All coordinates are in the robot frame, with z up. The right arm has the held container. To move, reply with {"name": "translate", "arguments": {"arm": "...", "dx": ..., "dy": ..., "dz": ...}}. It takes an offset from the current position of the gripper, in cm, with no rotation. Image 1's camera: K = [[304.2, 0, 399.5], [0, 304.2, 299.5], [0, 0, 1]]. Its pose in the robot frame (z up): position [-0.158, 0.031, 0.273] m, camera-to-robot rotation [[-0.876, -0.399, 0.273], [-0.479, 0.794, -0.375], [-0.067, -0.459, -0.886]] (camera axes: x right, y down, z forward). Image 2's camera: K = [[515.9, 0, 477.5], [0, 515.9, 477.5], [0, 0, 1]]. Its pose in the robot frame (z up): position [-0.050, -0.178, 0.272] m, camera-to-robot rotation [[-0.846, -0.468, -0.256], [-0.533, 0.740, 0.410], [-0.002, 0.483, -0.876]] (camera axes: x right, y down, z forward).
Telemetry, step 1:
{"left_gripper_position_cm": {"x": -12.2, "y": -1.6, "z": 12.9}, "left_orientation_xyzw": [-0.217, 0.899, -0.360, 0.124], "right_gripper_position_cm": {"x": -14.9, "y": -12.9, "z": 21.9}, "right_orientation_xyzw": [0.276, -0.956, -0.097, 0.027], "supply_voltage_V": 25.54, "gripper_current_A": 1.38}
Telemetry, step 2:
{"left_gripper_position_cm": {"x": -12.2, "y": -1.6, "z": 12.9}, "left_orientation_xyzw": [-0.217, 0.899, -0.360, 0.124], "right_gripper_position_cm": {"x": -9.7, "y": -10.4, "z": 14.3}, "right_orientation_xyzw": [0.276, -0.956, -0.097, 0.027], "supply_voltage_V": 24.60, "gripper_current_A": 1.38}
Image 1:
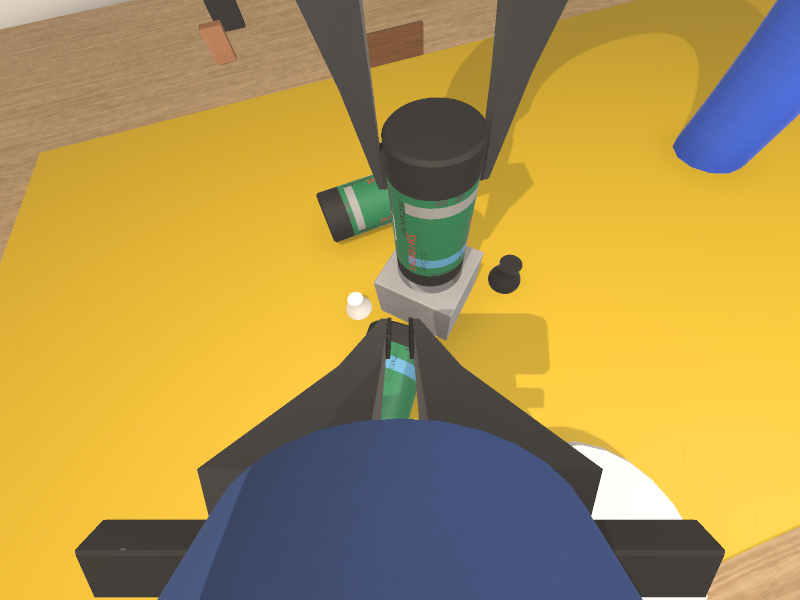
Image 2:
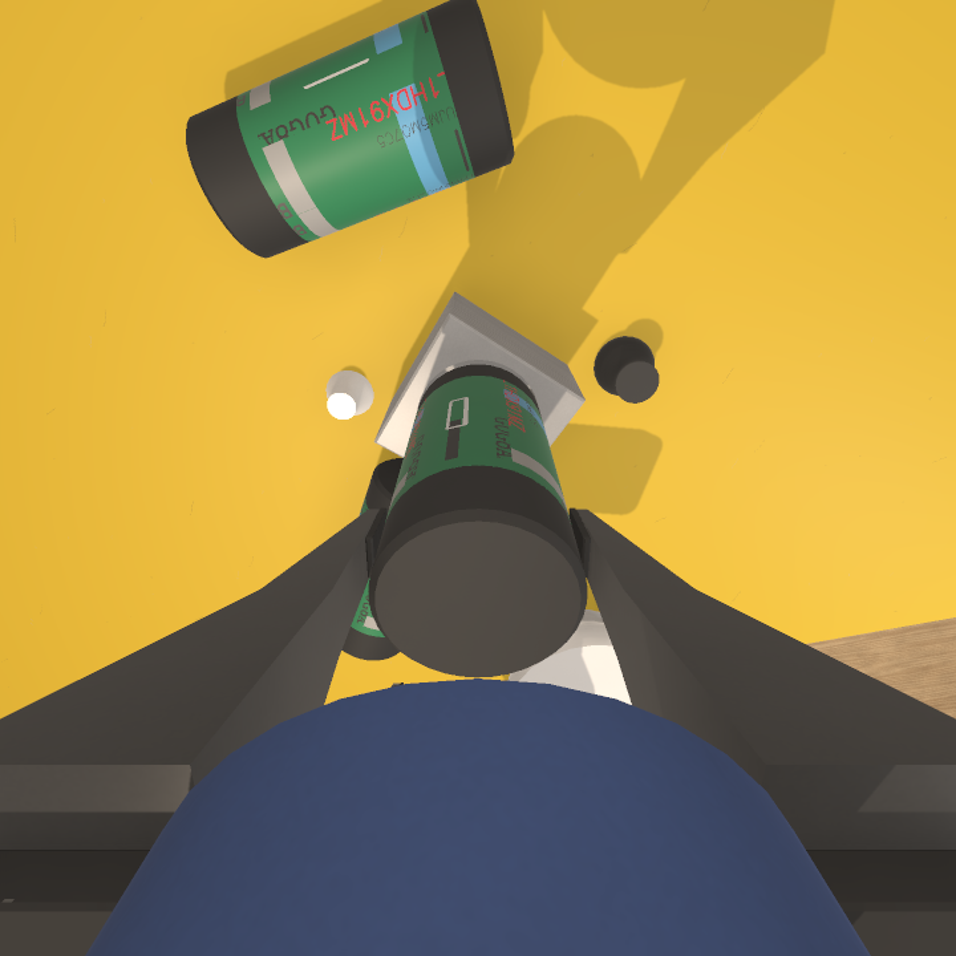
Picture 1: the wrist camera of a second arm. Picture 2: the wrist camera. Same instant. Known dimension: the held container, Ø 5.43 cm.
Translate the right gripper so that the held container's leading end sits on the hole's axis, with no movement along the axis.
{"name": "translate", "arguments": {"arm": "right", "dx": -0.1, "dy": 0.1, "dz": 0.0}}
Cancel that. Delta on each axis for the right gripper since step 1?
{"x": 5.2, "y": 2.5, "z": -7.6}
